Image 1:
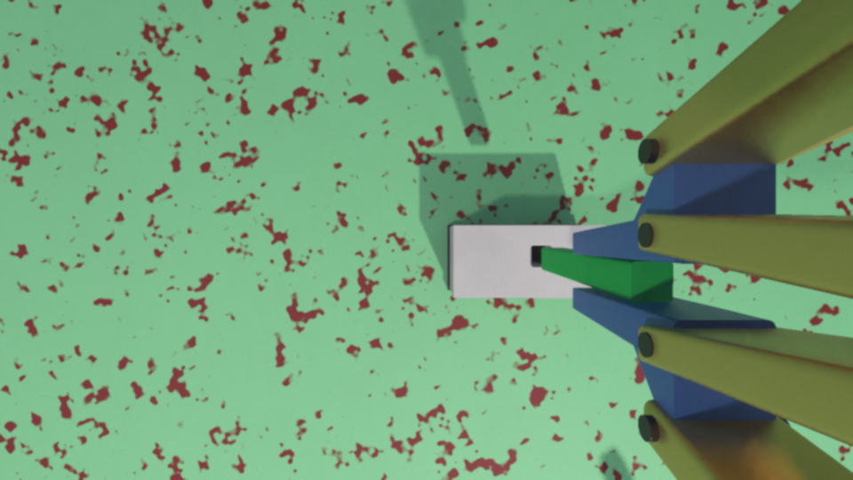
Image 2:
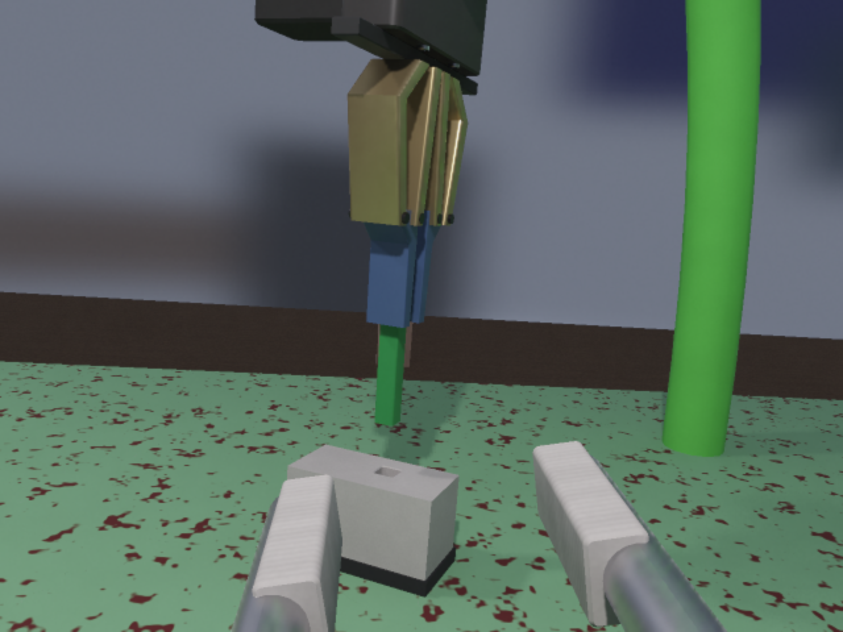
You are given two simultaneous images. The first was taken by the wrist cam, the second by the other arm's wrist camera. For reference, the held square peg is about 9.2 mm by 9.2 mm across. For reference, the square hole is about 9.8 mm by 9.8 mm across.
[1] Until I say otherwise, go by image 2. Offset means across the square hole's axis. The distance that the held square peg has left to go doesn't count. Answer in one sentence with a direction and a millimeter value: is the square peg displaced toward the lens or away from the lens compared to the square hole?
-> It is displaced 0.7 mm away from the lens.

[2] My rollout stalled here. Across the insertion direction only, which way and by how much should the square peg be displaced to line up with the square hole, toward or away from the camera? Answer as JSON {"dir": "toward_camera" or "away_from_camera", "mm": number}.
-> {"dir": "toward_camera", "mm": 0.7}

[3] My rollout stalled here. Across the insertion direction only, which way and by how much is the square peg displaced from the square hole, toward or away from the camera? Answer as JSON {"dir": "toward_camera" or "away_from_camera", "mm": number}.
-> {"dir": "away_from_camera", "mm": 0.7}

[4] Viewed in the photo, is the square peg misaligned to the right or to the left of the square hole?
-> Left
